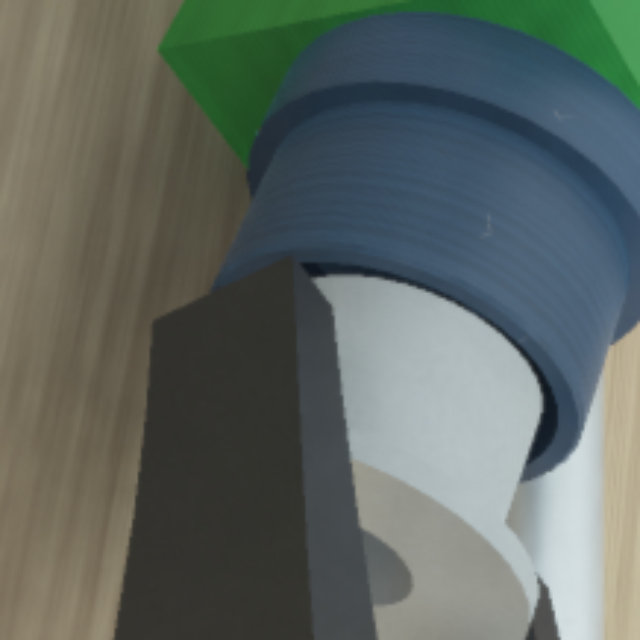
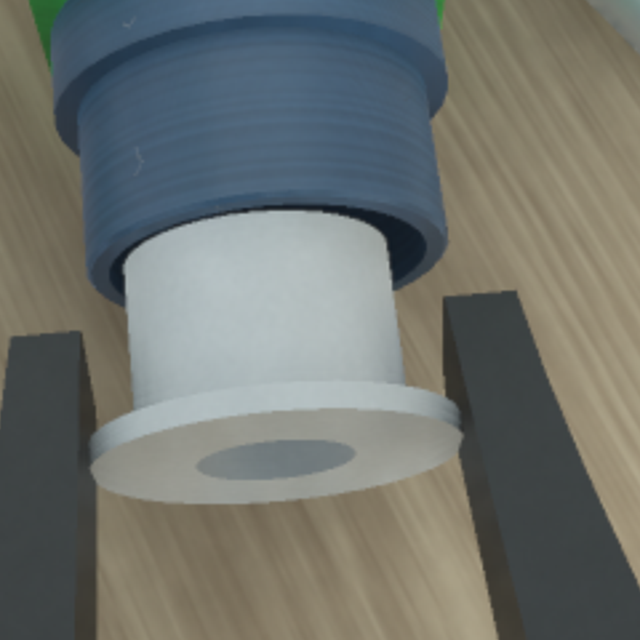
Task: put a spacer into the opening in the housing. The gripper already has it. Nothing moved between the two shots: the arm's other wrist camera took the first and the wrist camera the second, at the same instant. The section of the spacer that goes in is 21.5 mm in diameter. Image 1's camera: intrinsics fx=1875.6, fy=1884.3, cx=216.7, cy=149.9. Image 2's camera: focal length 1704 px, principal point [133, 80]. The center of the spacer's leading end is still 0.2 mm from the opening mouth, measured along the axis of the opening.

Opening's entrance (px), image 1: [388, 375]
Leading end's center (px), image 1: [401, 368]
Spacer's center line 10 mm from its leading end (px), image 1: [358, 479]
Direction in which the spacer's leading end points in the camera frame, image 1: [0.37, -0.73, 0.58]
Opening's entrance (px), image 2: [267, 265]
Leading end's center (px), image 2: [255, 260]
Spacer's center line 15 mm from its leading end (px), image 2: [274, 441]
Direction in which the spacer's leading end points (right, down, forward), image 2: [-0.07, -0.89, 0.44]
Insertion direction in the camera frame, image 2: [-0.07, -0.89, 0.45]
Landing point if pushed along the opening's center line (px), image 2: [254, 258]
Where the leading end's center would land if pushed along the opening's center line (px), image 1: [402, 366]
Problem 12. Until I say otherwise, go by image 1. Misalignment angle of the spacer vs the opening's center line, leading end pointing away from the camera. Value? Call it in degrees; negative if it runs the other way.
-0.2
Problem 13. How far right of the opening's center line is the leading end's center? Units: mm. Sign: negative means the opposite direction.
1
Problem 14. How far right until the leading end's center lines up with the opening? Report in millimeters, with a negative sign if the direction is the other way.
-1
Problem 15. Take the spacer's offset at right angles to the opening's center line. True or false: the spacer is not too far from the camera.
True
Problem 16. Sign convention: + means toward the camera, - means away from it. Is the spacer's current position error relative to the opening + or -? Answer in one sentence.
The error is +.
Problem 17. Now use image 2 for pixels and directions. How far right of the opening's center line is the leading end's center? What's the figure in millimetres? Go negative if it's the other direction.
-1
